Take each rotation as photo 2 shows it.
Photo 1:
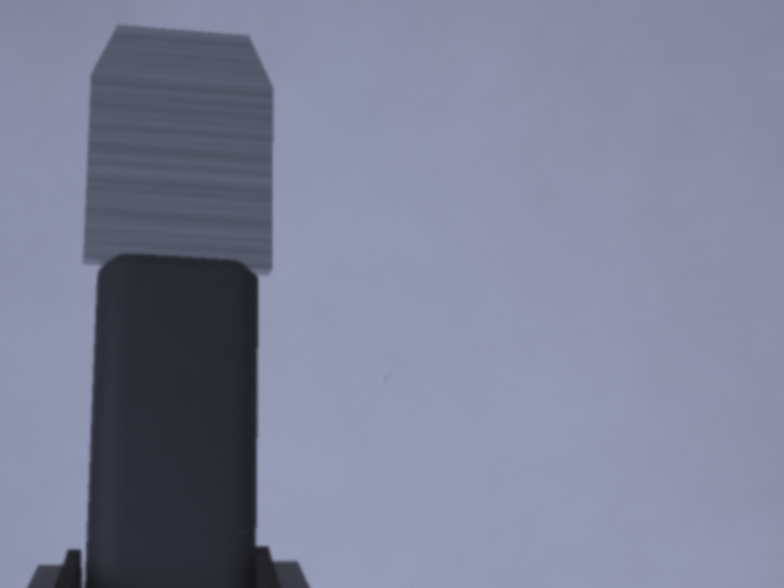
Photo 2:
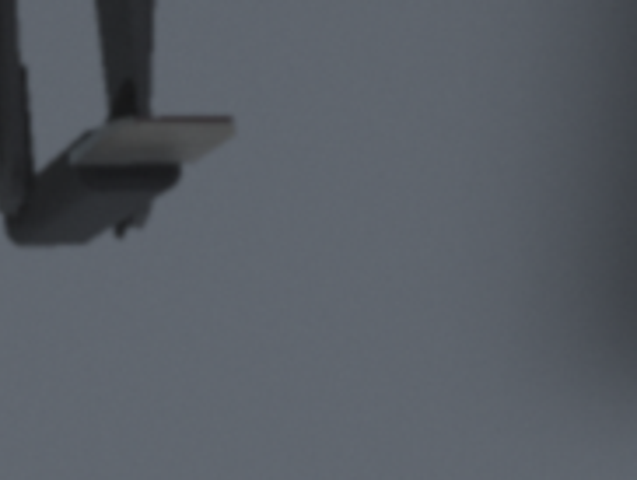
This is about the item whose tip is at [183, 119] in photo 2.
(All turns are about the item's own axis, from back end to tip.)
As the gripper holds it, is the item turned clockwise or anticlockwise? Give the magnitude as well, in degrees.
anticlockwise, 7°
